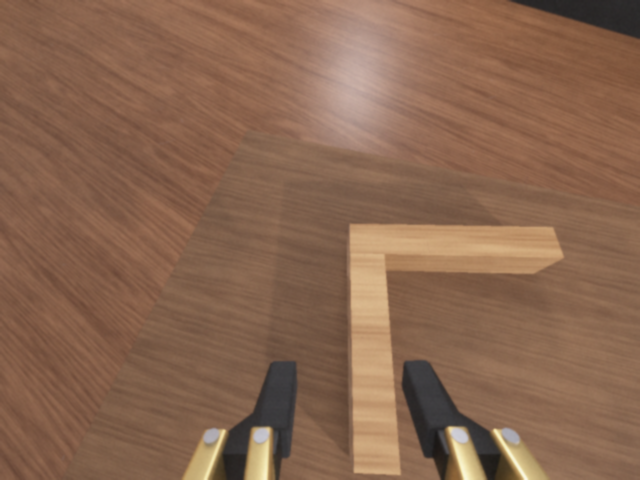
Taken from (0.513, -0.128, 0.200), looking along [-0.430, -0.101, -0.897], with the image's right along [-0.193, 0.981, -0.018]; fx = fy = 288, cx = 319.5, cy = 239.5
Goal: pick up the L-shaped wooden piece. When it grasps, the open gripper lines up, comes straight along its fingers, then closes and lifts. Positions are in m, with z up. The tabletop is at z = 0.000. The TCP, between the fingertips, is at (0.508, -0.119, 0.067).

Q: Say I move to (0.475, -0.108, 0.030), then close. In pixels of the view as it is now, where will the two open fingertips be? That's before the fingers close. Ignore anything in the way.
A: (332, 317) and (409, 317)

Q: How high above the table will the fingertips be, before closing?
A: 0.030 m

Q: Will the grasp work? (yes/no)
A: yes

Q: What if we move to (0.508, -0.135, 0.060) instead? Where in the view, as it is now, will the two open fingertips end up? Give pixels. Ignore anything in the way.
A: (263, 366) and (362, 366)

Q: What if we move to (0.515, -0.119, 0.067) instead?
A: (292, 394) and (400, 393)

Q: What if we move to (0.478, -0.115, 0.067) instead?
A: (318, 305) and (414, 305)

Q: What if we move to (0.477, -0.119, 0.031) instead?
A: (314, 318) and (391, 317)
